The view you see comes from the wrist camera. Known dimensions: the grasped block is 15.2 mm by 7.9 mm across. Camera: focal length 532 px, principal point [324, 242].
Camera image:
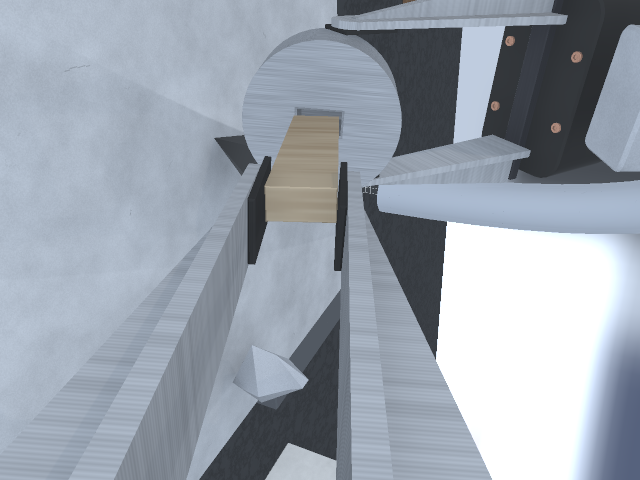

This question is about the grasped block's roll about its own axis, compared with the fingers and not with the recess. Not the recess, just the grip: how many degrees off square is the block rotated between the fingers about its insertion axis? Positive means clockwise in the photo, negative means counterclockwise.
-3°
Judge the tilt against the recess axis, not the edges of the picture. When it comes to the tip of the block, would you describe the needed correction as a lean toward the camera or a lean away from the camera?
Toward
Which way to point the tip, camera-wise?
Toward the camera.
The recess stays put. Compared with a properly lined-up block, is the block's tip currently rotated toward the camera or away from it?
The tip is rotated 6° away from the camera.
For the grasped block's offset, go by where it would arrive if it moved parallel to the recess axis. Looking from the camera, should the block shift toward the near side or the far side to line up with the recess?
Far side
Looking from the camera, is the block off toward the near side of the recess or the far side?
Near side
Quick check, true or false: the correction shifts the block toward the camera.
False
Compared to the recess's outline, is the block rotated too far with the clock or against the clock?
against
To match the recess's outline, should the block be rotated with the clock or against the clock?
with
